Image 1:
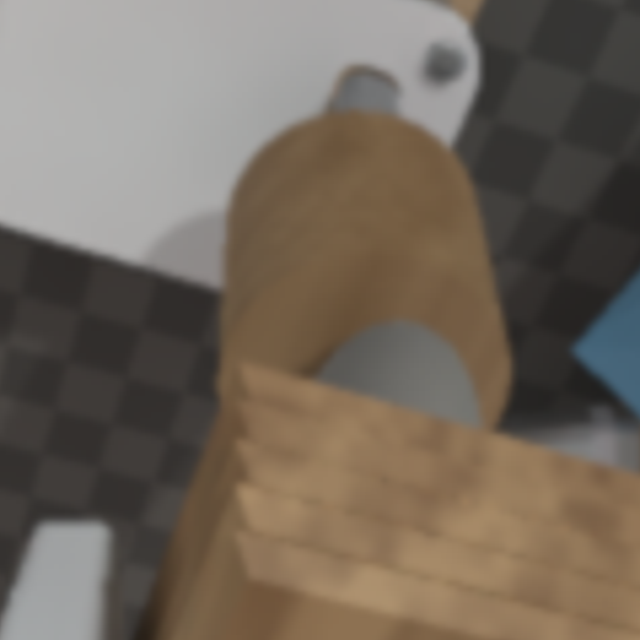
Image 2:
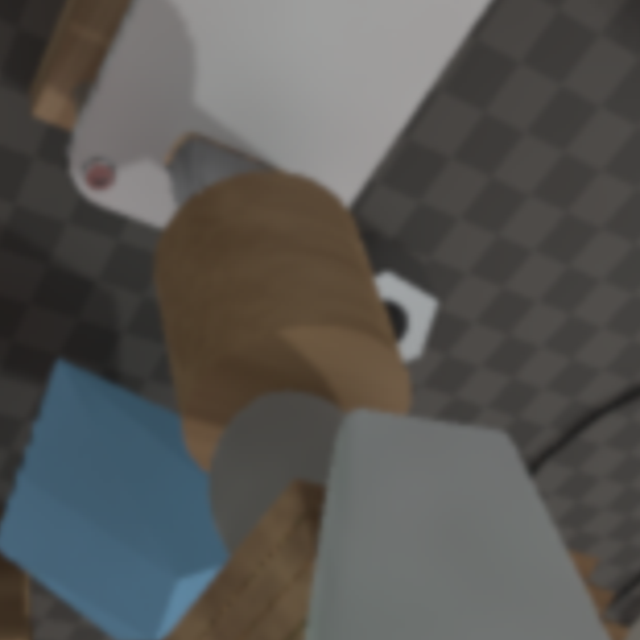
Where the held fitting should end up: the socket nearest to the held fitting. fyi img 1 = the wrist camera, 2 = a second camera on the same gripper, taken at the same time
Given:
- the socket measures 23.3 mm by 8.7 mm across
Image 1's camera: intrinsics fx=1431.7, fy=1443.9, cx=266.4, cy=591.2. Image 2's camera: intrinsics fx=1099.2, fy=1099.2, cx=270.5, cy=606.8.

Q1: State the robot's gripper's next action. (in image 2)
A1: It's lined up and straight, so guide it straight in.
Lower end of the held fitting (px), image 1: (344,150)
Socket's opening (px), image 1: (344,149)
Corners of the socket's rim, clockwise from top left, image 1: (344,58), (407,79), (343,233), (285,215)
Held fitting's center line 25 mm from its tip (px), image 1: (352,245)
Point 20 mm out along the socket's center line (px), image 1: (350,223)
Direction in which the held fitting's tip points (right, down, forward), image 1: [0.00, -0.68, 0.73]
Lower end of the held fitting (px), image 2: (234,177)
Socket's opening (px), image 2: (234,176)
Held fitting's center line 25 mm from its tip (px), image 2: (260,276)
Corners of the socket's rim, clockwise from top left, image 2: (182,126), (307,180), (280,222), (158,172)
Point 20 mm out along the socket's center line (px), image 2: (255,254)
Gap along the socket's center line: 0.2 mm
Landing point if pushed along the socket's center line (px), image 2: (234,176)
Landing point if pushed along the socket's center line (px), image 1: (344,149)
